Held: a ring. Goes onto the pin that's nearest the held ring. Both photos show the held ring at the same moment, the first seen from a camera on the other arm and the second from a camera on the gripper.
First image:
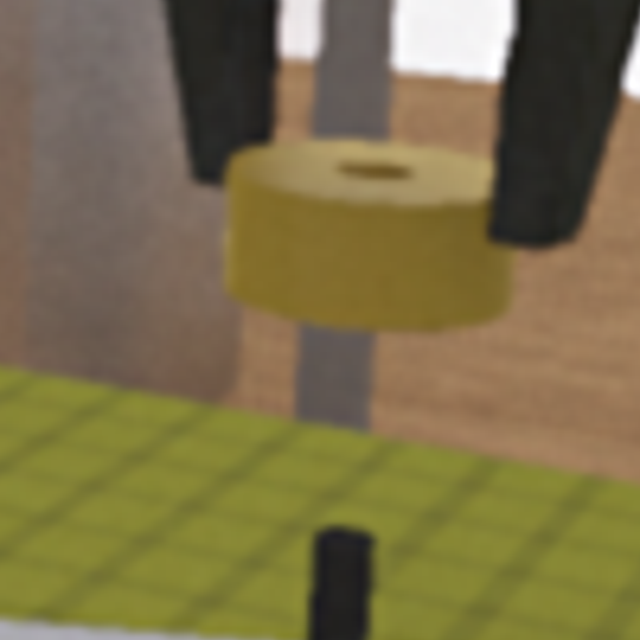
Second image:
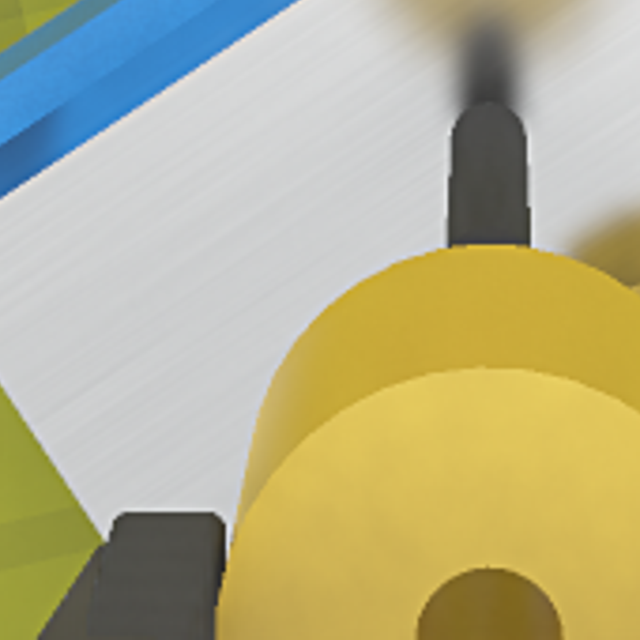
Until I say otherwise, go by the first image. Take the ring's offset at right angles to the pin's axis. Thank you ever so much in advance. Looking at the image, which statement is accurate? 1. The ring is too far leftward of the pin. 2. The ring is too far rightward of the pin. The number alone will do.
2
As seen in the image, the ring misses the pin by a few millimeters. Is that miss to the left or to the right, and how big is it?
To the right, 0.8 mm
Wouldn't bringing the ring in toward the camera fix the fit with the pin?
Yes
